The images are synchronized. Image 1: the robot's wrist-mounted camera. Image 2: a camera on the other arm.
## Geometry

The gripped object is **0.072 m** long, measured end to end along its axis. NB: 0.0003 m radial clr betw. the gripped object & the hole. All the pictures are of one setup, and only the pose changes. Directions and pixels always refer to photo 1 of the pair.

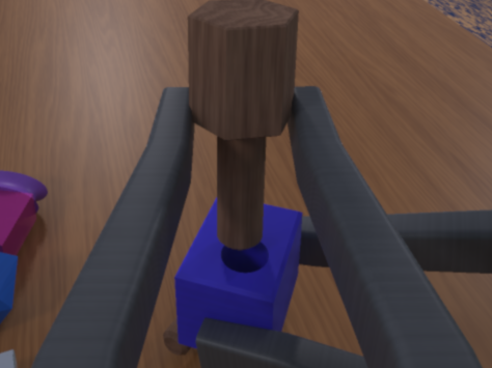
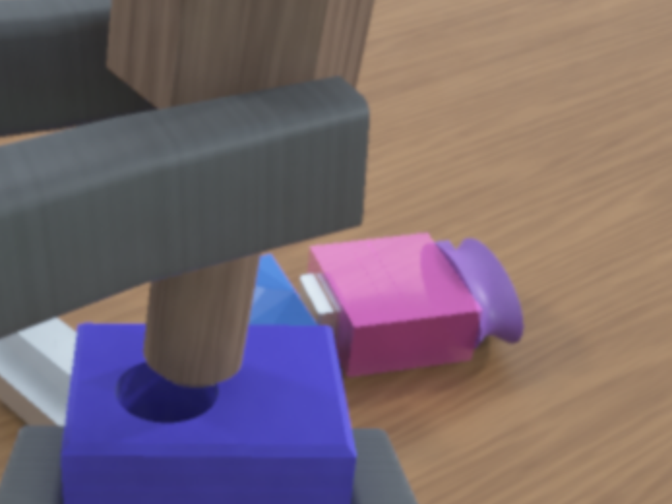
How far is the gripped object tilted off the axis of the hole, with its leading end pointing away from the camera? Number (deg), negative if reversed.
-6

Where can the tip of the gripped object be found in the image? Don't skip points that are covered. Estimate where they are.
(239, 239)

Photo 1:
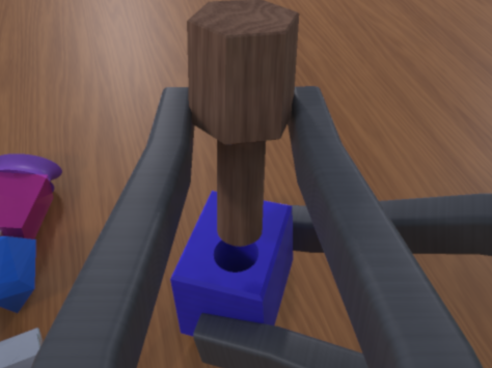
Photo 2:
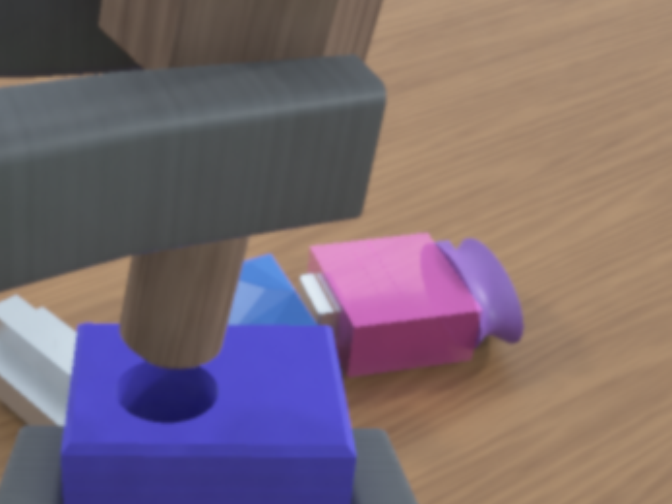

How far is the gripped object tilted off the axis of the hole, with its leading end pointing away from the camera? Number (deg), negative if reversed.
-8

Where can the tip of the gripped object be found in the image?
(239, 235)

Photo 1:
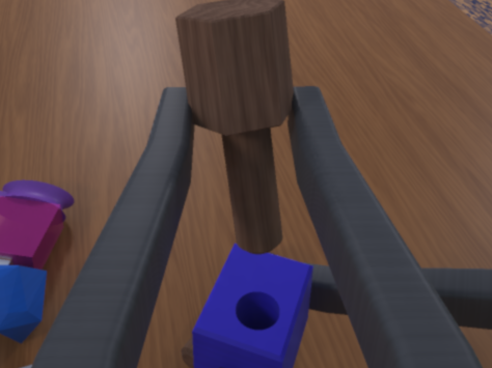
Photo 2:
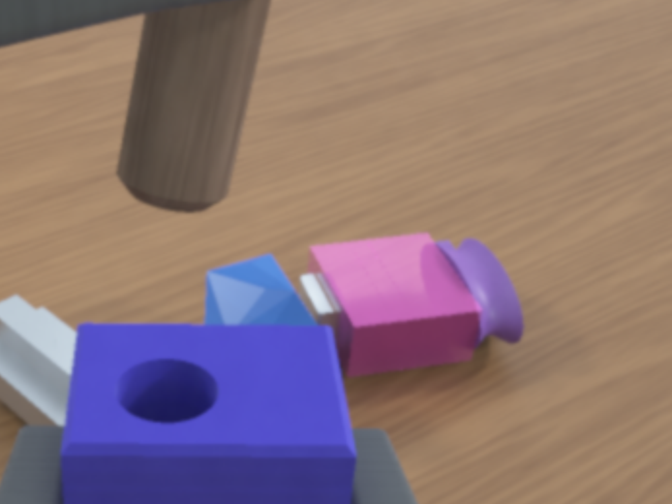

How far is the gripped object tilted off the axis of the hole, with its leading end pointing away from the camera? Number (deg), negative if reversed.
-14

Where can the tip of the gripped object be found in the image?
(260, 244)

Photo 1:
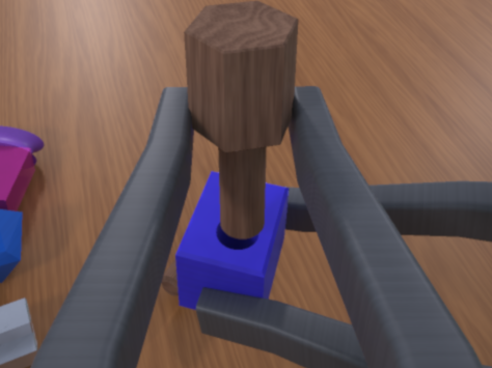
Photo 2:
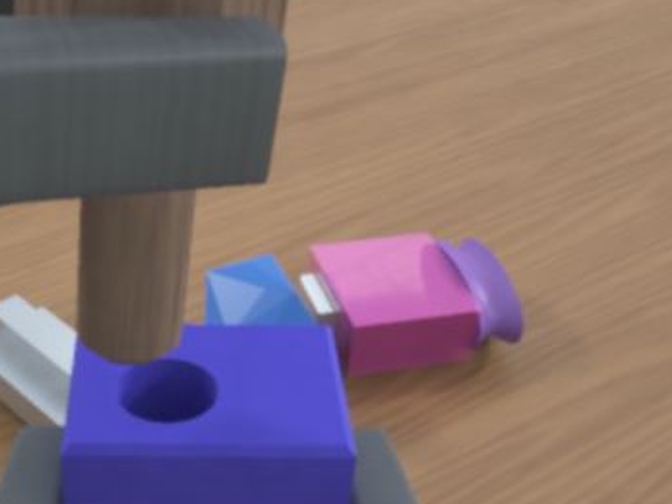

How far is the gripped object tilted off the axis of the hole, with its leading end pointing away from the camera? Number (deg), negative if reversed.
-4

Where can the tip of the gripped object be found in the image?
(242, 226)

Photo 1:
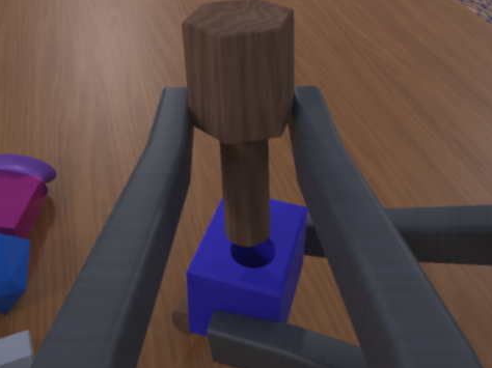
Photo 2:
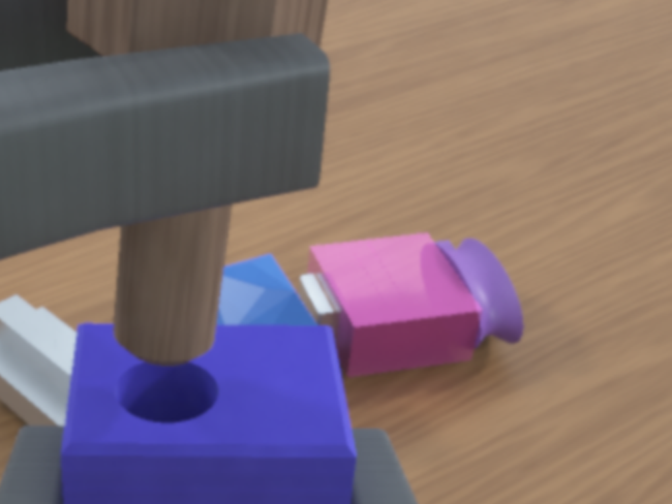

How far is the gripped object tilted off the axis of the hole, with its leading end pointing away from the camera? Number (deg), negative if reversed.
-6

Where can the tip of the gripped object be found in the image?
(248, 235)

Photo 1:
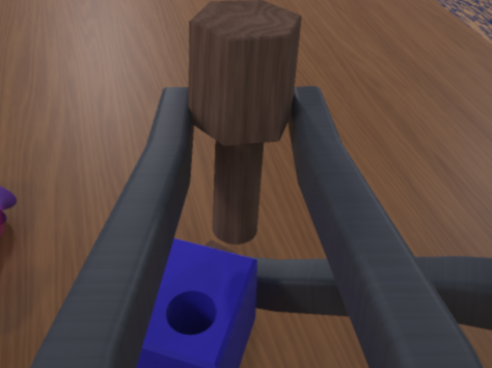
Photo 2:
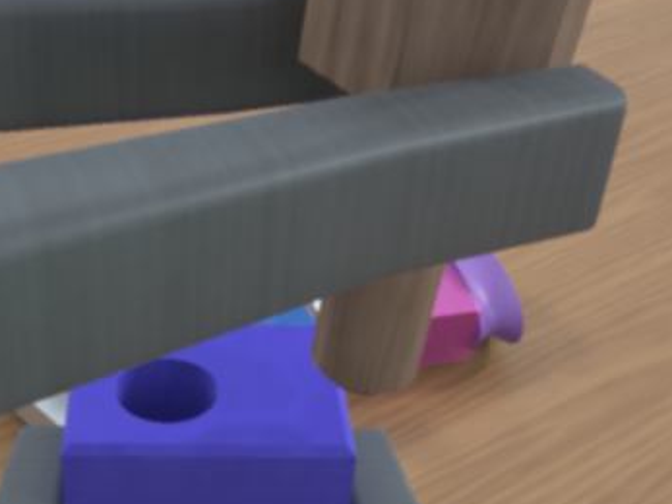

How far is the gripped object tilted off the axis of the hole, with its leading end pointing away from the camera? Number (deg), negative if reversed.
-4

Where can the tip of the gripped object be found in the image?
(234, 233)
